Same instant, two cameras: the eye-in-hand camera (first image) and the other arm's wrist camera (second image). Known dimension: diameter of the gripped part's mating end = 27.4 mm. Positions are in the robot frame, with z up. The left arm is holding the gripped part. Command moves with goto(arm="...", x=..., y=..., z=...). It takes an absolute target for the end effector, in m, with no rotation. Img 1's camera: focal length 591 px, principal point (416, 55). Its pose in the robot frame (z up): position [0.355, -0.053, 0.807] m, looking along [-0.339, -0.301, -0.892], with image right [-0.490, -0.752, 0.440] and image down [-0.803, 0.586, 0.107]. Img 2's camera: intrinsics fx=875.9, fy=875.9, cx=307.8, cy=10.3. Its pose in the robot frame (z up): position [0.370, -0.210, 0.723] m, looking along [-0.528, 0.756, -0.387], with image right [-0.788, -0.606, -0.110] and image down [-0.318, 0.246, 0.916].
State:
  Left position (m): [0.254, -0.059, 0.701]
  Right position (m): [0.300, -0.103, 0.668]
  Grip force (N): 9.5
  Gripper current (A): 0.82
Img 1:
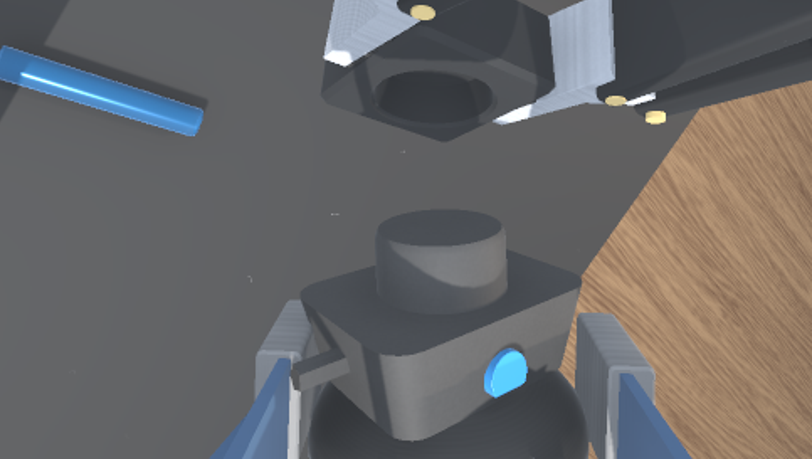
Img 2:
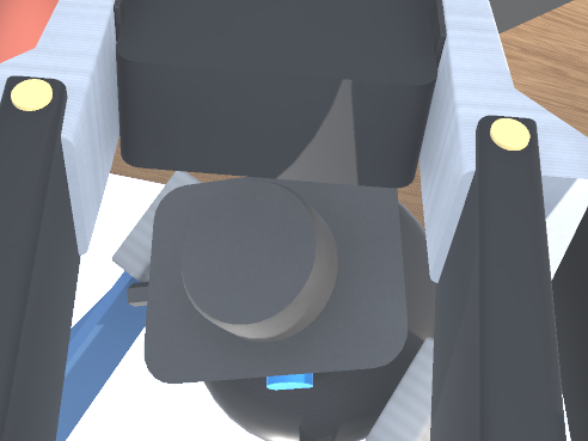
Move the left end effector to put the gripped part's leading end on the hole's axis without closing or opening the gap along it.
goto(arm="left", x=0.249, y=-0.057, z=0.694)

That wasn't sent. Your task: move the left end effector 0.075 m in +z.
goto(arm="left", x=0.254, y=-0.059, z=0.776)
